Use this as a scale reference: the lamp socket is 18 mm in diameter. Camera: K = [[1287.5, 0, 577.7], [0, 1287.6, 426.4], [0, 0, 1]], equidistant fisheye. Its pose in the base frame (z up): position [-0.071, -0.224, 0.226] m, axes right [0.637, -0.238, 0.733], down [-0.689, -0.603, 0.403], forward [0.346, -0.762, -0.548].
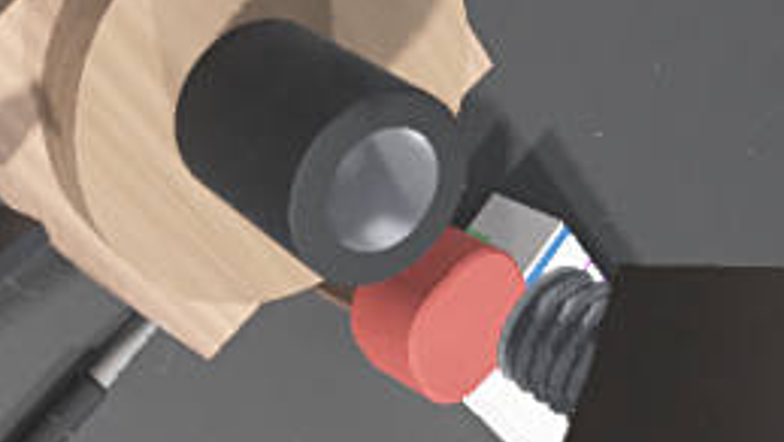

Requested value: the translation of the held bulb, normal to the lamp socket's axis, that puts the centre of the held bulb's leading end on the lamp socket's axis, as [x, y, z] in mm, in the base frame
[-0.1, 6.7, 0.1]
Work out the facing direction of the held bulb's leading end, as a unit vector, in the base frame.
[0.03, 0.20, -0.98]
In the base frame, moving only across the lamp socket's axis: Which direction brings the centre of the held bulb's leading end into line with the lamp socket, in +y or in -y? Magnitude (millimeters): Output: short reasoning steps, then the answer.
Move down in the image ≈ -2.7 mm, along [-0.91, -0.41, -0.11]
Move away from the camera ≈ -6.1 mm, along [0.41, -0.91, 0.03]
y: -2.7 × -0.41 + -6.1 × -0.91 = 6.7 mm
Answer: +y, 6.7 mm
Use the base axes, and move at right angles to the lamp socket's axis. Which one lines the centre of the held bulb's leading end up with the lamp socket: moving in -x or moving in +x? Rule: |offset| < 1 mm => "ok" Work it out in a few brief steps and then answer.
Move down in the image ≈ -2.7 mm, along [-0.91, -0.41, -0.11]
Move away from the camera ≈ -6.1 mm, along [0.41, -0.91, 0.03]
x: -2.7 × -0.91 + -6.1 × 0.41 = 0.0 mm
Answer: ok
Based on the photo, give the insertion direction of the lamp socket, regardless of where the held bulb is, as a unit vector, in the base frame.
[0.11, 0.02, -0.99]
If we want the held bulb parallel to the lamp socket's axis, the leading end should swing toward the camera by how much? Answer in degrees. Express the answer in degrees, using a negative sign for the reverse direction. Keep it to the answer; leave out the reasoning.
-11
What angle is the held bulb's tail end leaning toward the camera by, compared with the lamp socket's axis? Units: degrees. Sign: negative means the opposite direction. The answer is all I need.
-11
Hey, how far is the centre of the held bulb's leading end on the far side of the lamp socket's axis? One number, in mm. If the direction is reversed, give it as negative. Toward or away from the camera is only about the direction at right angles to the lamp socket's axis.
6.1
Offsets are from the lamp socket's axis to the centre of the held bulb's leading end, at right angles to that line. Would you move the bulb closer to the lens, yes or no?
Yes
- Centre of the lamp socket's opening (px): (383, 190)
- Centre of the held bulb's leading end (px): (539, 320)
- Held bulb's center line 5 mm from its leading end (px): (569, 340)
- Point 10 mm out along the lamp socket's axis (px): (426, 219)
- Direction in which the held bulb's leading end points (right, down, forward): [-0.75, -0.53, 0.39]
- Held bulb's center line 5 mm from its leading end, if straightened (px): (565, 338)
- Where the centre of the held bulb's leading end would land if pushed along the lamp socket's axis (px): (399, 225)
